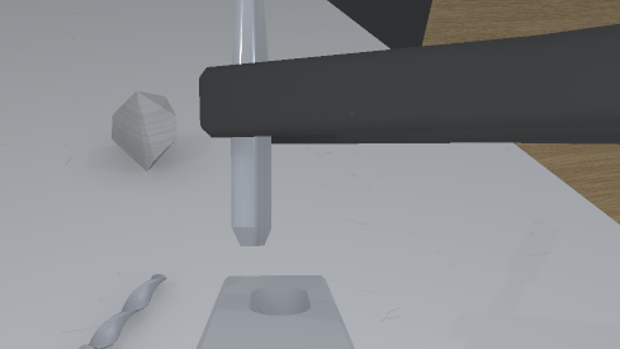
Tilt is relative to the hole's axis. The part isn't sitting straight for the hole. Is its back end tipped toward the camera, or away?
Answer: Away
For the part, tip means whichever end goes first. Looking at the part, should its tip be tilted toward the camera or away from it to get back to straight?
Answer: away
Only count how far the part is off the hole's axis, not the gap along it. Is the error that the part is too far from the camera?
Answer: Yes
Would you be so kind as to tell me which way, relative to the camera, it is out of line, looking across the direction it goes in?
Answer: Away from the camera
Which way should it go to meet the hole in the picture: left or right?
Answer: Right
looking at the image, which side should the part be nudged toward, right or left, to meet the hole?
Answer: right
